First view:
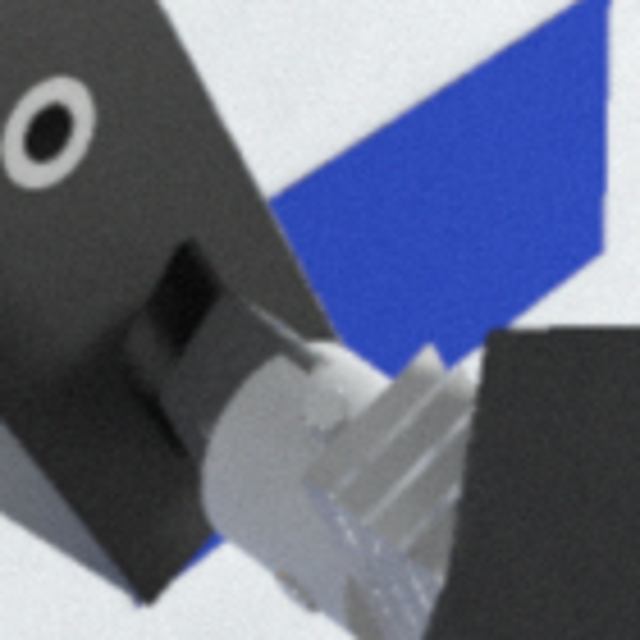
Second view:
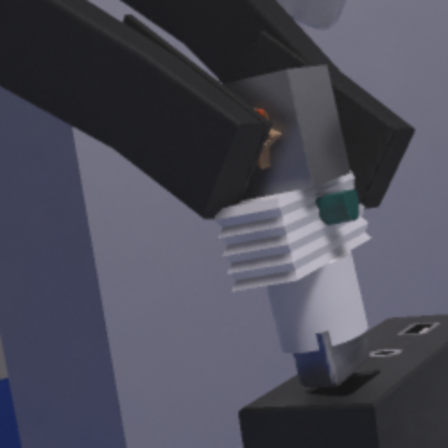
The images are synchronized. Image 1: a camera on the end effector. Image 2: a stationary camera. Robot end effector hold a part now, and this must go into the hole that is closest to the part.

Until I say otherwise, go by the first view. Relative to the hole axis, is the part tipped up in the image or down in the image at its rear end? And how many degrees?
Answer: Down, 5.8°

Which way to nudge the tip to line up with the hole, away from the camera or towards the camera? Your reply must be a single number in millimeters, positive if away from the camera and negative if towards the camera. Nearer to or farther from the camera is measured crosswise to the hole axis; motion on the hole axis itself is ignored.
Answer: -2.0

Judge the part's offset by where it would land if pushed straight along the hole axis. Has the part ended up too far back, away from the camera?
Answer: Yes
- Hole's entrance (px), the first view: [194, 364]
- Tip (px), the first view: [222, 397]
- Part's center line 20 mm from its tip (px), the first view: [412, 538]
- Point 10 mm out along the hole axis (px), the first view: [292, 419]
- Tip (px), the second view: [333, 374]
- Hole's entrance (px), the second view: [341, 383]
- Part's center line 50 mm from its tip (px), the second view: [270, 107]
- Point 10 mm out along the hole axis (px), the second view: [334, 332]
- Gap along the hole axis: 2.4 mm
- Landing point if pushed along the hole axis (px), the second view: [335, 386]
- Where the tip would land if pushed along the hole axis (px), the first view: [200, 384]

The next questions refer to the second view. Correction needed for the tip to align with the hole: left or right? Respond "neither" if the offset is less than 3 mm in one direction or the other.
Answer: neither

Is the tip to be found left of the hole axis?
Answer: Yes
